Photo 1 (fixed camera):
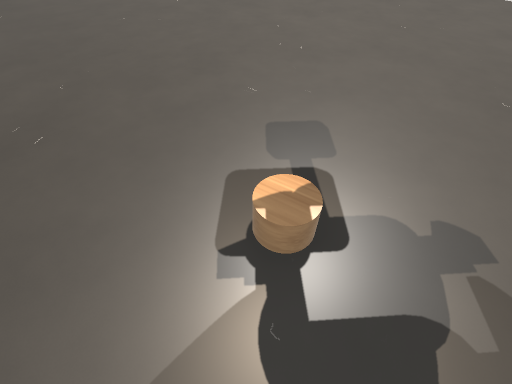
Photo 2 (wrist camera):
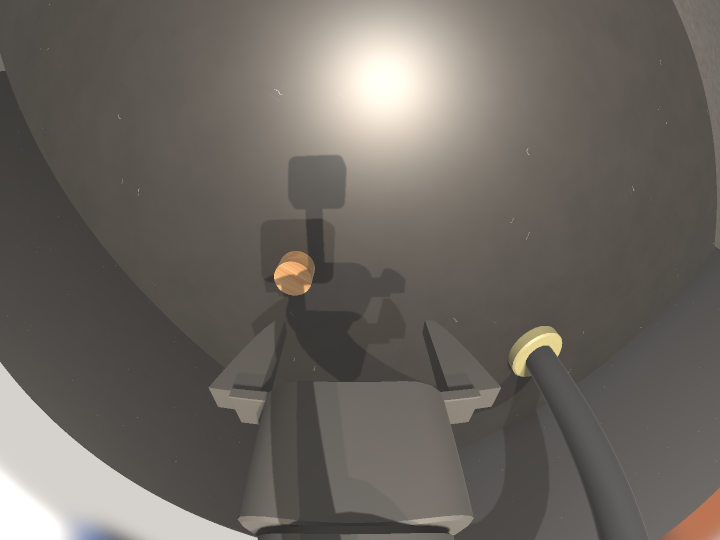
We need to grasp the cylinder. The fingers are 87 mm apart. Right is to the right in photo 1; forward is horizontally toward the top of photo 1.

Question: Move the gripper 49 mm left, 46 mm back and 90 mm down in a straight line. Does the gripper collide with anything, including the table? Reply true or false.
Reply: false
